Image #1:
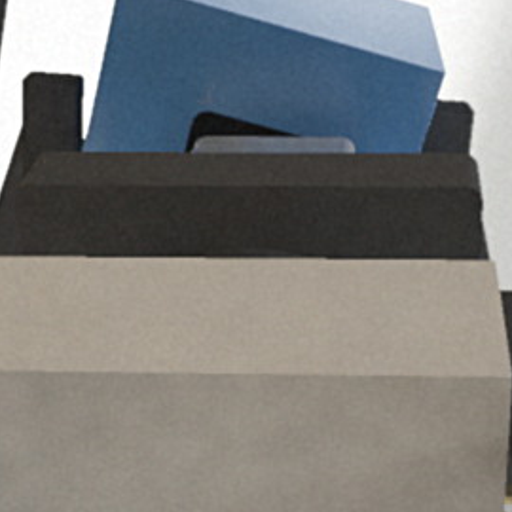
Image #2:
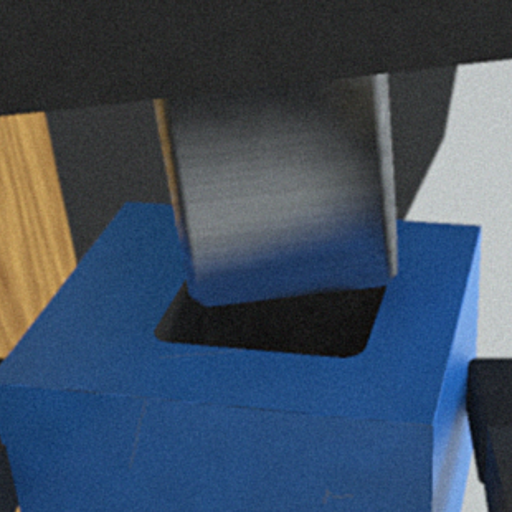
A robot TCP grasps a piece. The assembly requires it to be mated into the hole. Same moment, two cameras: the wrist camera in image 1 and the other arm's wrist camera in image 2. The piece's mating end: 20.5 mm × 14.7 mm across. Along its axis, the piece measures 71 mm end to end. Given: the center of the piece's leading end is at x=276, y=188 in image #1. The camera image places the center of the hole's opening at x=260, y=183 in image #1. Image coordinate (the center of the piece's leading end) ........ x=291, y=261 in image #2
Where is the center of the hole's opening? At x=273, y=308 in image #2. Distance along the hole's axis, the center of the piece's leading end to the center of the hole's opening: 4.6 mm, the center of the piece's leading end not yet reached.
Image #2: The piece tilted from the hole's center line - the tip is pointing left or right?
right
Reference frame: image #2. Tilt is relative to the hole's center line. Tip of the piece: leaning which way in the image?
Right
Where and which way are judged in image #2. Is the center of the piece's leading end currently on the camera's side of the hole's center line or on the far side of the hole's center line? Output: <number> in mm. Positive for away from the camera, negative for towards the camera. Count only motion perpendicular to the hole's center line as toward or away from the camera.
1.1
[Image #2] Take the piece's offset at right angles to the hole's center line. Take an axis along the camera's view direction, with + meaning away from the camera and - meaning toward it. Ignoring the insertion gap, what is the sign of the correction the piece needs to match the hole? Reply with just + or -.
-
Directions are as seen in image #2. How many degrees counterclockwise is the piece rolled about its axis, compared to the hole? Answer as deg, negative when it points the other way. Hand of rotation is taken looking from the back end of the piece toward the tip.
17
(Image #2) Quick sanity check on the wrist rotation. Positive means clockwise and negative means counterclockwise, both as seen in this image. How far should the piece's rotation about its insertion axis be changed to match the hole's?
17°
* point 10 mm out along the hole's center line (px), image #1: x=257, y=212
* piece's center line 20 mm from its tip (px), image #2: x=268, y=69
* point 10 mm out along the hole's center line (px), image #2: x=266, y=220
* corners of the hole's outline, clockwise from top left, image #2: x=195, y=262, x=390, y=277, x=362, y=360, x=147, y=340
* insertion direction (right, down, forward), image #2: [0.03, 0.80, 0.60]
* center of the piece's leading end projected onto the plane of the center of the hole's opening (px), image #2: x=294, y=300
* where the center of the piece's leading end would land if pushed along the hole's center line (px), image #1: x=277, y=175
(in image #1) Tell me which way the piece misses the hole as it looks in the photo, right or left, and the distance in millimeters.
Right, 2.1 millimeters
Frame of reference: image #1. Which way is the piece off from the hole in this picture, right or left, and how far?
Right, 2.1 mm
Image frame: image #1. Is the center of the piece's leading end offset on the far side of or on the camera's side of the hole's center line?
camera's side
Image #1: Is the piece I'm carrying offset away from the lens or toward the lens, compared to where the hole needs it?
It's offset toward the lens.
